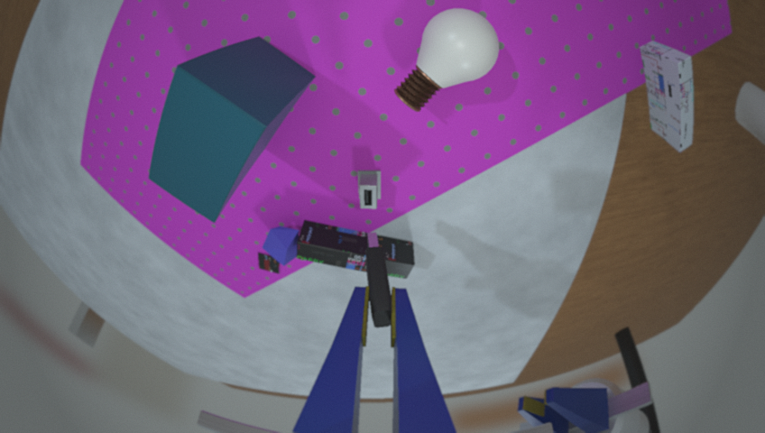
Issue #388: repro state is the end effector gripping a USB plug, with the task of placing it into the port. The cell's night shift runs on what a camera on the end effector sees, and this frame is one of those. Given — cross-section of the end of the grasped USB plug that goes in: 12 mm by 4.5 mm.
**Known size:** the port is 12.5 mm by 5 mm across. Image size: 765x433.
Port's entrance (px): (368, 197)
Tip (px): (372, 240)
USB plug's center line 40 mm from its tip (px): (381, 309)
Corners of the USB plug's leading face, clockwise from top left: (367, 232), (376, 231), (376, 247), (367, 248)
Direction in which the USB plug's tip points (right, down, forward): [-0.12, -0.66, 0.74]
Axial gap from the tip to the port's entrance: 36.6 mm
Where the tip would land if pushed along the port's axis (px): (375, 196)
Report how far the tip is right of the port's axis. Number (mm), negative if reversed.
4.2
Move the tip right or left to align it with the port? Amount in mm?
Left, 4.2 mm
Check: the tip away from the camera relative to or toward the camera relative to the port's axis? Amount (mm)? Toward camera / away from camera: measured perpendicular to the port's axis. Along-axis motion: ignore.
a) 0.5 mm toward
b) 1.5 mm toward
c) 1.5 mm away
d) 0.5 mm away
b
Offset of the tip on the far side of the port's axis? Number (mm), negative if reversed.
-1.5
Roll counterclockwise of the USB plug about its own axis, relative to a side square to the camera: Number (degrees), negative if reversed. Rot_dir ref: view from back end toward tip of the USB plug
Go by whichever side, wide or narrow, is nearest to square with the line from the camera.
-5
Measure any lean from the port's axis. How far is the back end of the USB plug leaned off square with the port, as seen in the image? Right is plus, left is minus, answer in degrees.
8°
